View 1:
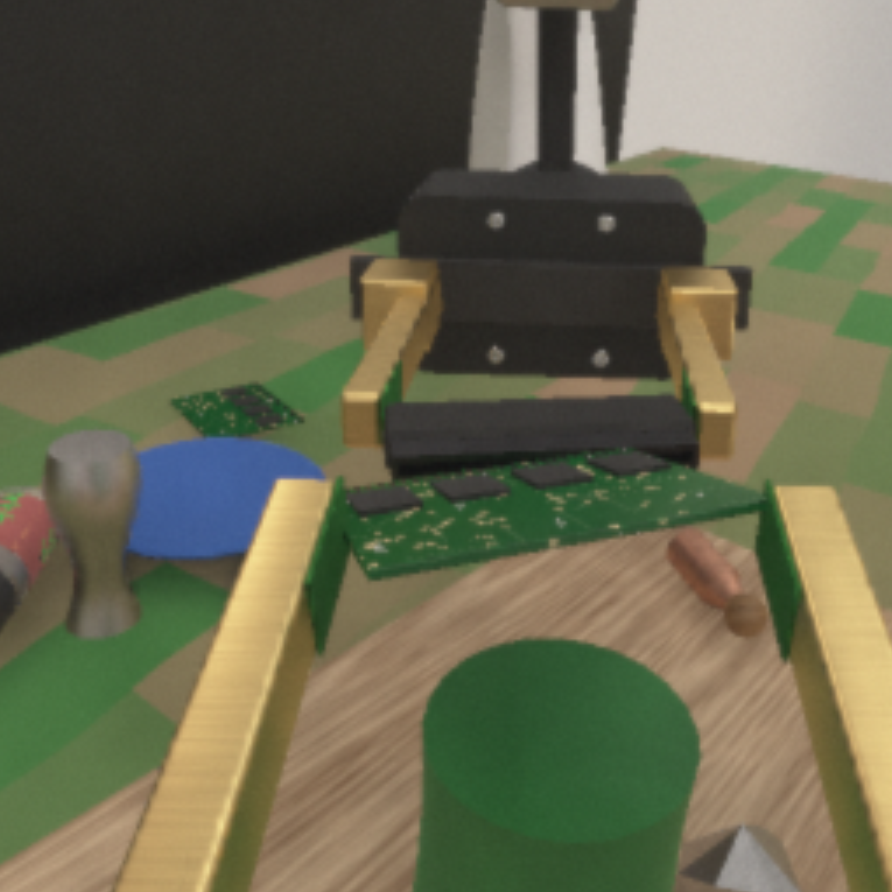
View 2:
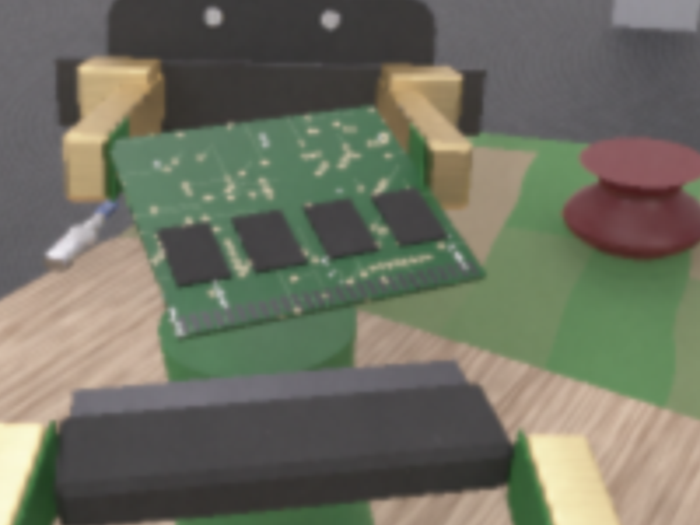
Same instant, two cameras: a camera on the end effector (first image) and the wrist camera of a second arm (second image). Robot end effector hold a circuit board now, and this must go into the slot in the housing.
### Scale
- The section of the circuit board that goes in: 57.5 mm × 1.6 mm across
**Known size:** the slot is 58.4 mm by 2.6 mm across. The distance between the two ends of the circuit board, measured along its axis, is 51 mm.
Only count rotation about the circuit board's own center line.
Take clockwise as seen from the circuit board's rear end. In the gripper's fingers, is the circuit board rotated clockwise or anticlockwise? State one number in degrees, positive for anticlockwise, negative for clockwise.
+5
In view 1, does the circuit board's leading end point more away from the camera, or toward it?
away
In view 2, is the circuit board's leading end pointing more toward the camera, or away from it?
toward
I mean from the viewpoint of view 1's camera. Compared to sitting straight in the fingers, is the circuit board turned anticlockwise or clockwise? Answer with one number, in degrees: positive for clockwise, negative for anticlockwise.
-5
